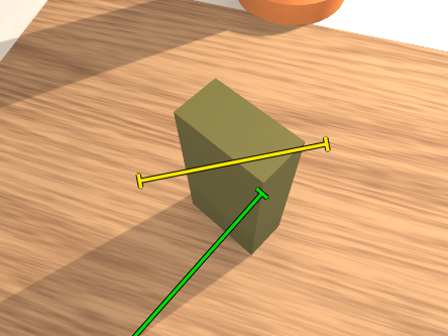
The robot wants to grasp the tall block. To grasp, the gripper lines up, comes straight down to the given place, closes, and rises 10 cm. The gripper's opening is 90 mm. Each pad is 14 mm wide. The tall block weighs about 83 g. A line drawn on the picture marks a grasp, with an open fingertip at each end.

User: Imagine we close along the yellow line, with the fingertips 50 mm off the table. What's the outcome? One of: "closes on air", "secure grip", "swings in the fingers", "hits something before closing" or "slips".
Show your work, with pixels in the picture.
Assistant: Open fingertips: [139, 180] and [326, 144]
Way in: clear.
The fingers overlap it by 35 mm from their tips.
Width at the pads: 36 mm
Once gripped, the pads press on it head-on.
Weight: about 83 g
Center of mass: [236, 179], 6 mm horizontally from the middle of where it's gripped
The pads can hold that.
Answer: secure grip
